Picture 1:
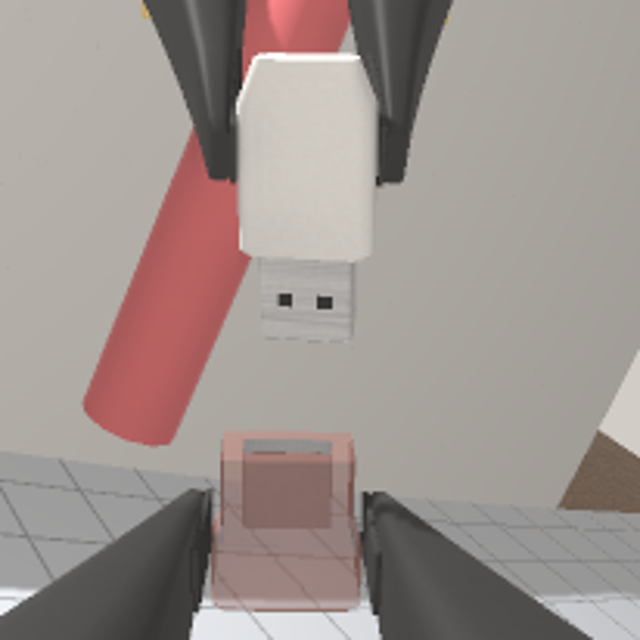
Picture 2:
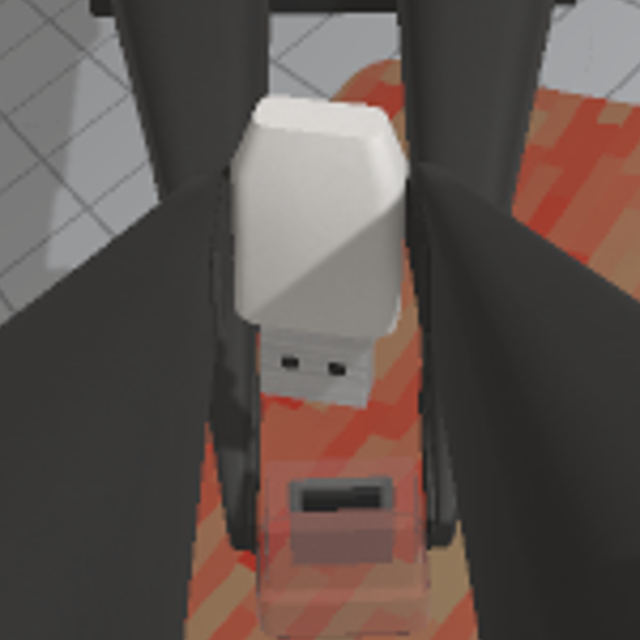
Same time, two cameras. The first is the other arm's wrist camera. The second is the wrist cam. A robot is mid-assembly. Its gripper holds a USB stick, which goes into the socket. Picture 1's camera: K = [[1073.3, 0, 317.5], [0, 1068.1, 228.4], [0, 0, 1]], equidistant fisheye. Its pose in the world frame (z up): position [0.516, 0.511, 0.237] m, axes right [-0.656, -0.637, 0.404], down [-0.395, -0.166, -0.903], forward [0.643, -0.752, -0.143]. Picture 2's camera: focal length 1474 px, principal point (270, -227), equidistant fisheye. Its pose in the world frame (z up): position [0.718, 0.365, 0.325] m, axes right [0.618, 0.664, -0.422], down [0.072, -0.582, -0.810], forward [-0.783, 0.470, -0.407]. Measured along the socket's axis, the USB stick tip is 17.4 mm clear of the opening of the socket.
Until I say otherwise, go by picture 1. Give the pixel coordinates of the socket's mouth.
(287, 446)
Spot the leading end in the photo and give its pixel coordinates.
(308, 335)
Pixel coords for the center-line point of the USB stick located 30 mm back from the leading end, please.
(307, 115)
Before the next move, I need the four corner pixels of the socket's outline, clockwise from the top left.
(243, 439), (331, 439), (333, 453), (242, 452)
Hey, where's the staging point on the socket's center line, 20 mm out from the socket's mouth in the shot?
(290, 311)
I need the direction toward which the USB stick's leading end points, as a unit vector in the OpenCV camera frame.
[0.00, 0.96, 0.29]
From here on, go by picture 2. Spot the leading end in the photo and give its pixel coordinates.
(317, 389)
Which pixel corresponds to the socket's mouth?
(341, 494)
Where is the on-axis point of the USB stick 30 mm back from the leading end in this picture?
(319, 177)
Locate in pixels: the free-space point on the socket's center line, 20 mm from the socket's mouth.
(339, 389)
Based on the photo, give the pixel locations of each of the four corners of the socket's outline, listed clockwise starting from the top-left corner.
(288, 479), (392, 475), (395, 508), (288, 512)
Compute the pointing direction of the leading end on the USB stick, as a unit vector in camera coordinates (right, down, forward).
[0.01, 0.94, 0.34]
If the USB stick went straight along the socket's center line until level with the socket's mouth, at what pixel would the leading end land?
(320, 479)
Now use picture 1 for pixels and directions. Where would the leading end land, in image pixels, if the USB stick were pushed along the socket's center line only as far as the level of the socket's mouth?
(305, 453)
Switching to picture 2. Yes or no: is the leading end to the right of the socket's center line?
No
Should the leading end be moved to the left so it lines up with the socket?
No
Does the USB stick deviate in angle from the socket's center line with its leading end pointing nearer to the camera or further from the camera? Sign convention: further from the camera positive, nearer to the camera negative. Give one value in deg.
-6
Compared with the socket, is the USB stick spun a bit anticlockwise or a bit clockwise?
clockwise
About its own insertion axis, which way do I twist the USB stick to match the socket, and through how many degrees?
Counterclockwise, through 13 degrees.
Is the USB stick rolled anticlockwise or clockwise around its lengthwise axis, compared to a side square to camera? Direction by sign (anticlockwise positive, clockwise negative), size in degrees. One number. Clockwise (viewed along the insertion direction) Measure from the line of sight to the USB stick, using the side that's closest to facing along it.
-12
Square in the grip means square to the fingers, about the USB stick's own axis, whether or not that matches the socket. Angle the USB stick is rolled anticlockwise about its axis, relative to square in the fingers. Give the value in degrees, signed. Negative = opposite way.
-13
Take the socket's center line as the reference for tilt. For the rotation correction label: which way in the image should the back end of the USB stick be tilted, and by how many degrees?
Left, 2°
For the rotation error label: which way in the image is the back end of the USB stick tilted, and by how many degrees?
Right, 2°
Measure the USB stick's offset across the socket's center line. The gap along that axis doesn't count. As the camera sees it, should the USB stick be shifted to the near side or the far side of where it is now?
the near side
